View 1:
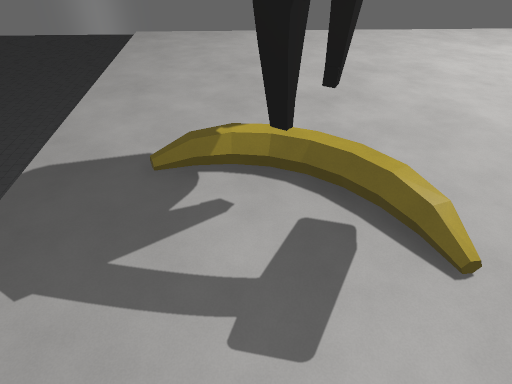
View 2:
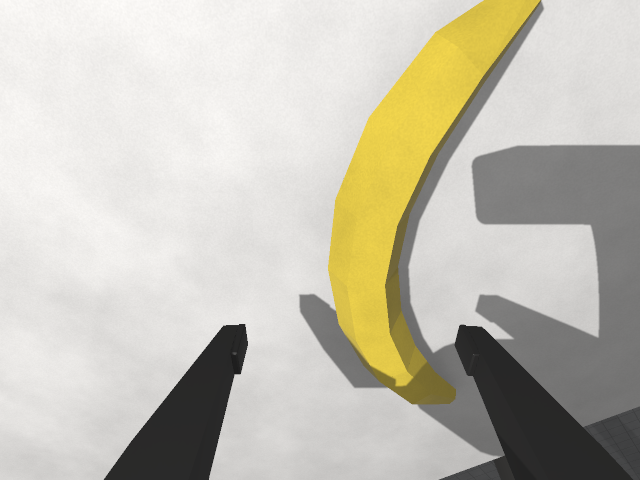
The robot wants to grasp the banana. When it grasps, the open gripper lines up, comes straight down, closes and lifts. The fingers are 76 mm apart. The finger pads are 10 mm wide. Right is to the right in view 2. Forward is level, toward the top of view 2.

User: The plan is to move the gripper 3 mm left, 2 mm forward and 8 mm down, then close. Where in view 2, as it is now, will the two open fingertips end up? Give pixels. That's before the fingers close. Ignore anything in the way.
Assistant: (243, 314) and (443, 315)

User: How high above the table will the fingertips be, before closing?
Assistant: 35 mm

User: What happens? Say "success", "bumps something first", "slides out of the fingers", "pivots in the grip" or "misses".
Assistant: misses
